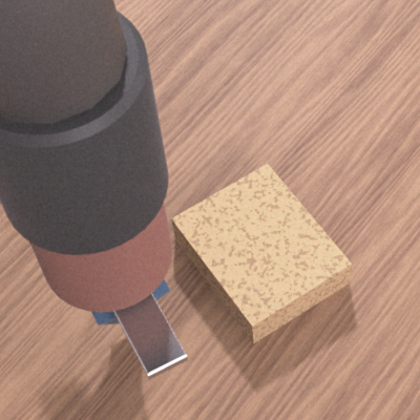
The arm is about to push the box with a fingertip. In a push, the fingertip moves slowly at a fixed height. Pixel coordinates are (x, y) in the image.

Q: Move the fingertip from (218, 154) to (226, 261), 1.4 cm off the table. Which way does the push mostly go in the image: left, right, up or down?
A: down

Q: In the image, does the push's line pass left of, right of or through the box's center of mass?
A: Left of it

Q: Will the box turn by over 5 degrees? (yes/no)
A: yes
